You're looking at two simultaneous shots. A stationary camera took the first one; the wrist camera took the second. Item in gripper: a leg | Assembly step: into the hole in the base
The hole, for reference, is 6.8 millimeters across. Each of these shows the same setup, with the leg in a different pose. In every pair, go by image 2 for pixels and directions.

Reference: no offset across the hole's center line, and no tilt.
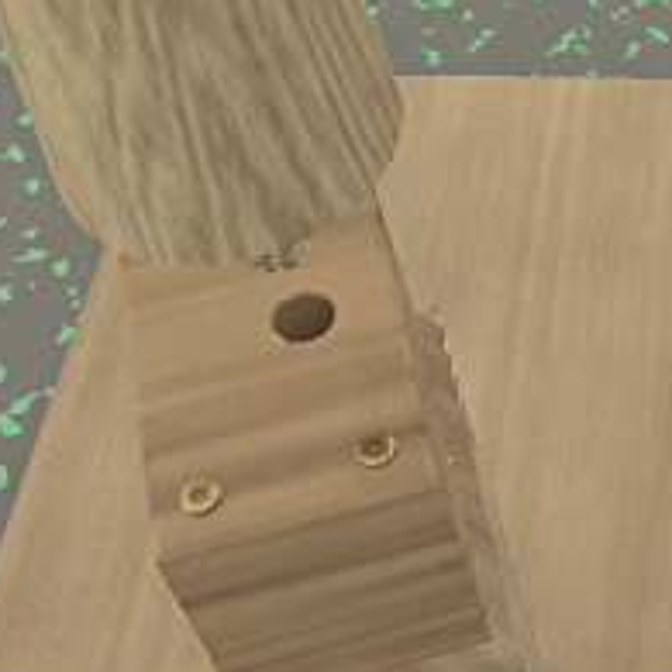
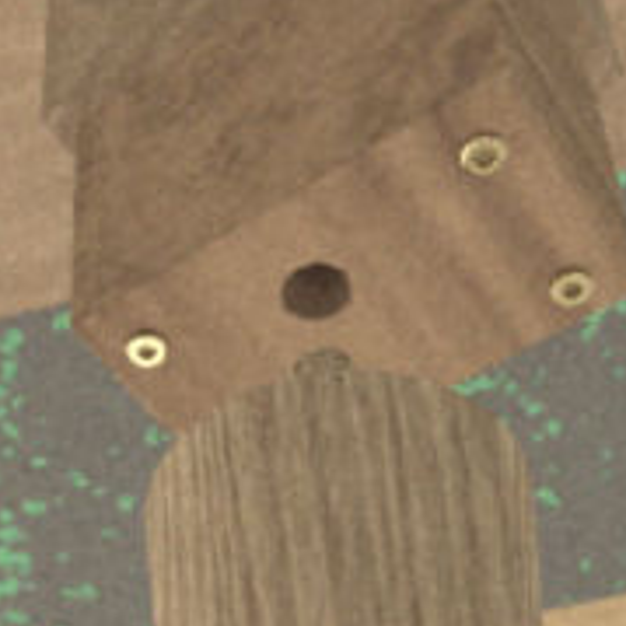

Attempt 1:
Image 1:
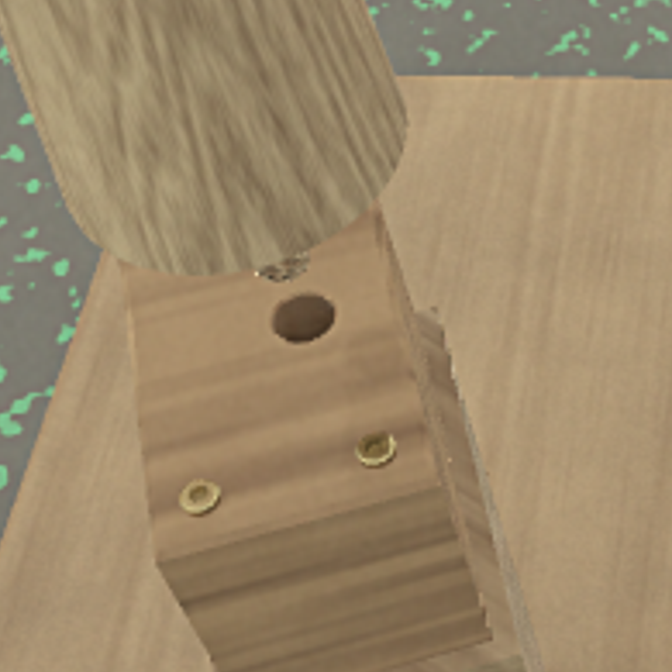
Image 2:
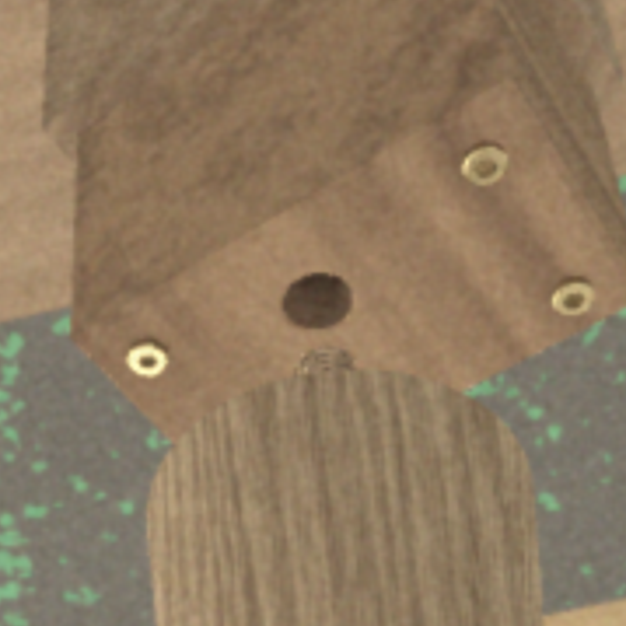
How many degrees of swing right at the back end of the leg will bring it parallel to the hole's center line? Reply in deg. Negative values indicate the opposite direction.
0
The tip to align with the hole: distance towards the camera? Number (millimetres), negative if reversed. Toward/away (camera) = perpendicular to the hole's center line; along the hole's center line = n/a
-0.3
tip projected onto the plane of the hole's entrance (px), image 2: [319, 301]
